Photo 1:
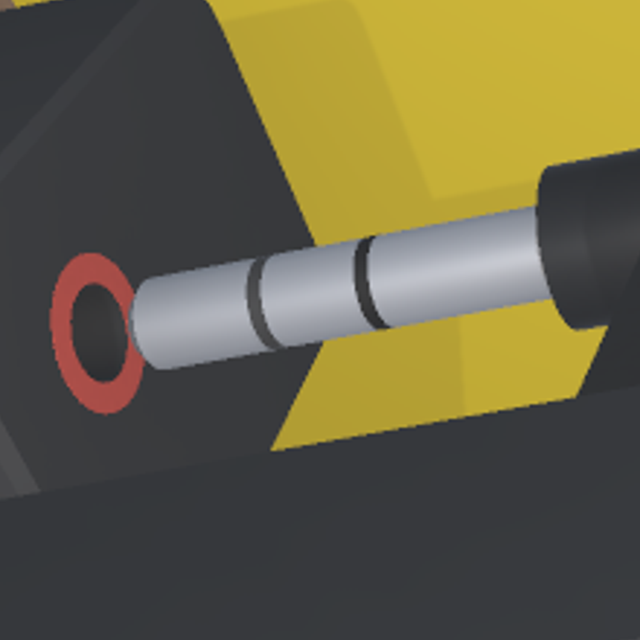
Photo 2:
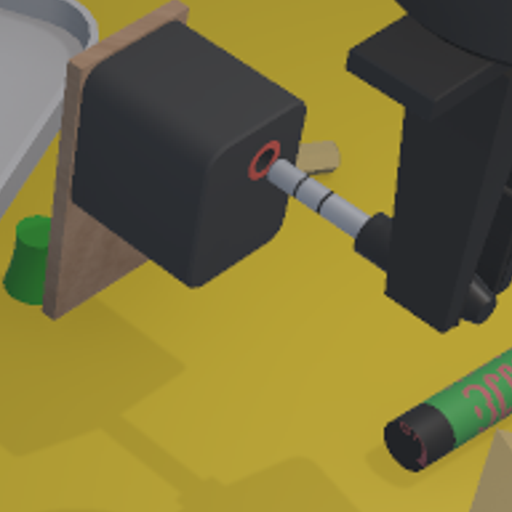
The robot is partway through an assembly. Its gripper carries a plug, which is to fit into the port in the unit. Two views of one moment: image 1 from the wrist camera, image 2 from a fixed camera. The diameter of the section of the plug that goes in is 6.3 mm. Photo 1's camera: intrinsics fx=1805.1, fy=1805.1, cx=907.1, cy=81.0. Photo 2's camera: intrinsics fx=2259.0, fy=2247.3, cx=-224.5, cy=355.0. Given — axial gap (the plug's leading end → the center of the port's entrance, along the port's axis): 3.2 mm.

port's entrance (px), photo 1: (99, 332)
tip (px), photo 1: (145, 326)
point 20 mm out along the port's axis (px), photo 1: (376, 281)
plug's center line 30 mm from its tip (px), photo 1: (565, 247)
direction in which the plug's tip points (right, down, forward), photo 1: [-0.98, 0.19, 0.10]
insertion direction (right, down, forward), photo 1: [-0.98, 0.19, 0.10]
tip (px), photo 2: (273, 167)
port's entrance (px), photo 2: (264, 160)
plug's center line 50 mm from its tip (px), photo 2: (436, 277)
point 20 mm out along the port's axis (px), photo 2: (327, 202)
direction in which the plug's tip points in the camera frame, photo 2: [-0.64, -0.56, 0.54]
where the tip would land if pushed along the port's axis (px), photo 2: (263, 161)
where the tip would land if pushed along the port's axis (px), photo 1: (101, 334)
